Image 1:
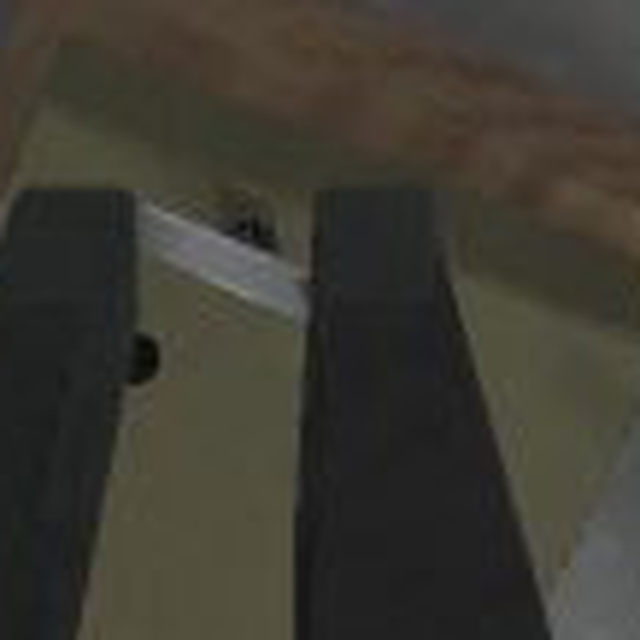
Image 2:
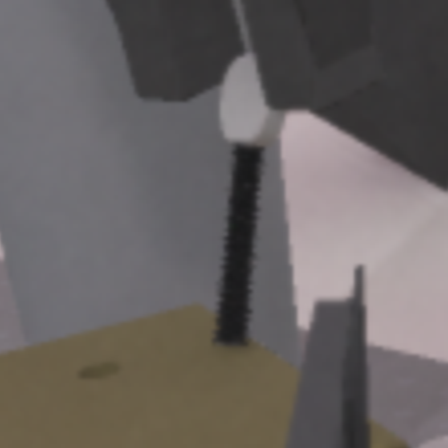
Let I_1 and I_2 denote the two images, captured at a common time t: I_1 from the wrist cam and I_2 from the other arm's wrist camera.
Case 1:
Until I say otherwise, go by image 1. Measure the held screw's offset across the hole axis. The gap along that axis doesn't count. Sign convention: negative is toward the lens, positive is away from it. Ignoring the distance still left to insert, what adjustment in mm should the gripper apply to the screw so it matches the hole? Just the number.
11.3
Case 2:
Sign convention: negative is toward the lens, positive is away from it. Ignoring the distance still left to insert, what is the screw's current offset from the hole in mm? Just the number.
-11.3
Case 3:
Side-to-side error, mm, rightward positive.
7.5 mm
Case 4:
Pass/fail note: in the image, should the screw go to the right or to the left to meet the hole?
To the left
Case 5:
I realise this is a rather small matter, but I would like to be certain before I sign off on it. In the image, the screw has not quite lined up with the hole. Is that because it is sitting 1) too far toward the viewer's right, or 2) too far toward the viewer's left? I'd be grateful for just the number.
1
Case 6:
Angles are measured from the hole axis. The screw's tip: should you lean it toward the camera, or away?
toward
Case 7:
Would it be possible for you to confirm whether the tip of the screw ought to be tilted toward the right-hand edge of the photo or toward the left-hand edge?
It ought to be tilted toward the left-hand edge.
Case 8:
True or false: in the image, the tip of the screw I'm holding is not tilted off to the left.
True
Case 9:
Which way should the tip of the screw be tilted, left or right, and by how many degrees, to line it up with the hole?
Left, 5 degrees
